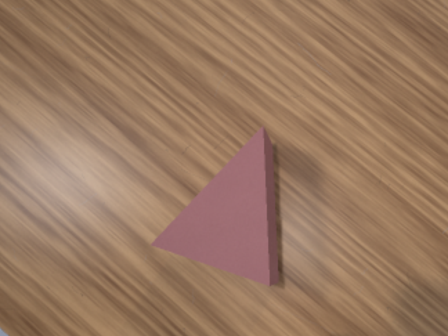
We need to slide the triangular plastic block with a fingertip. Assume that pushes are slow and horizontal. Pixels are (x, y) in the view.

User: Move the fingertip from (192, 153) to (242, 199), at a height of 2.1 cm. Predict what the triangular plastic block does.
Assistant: It slides, and turns clockwise by about 35° (seen from above).
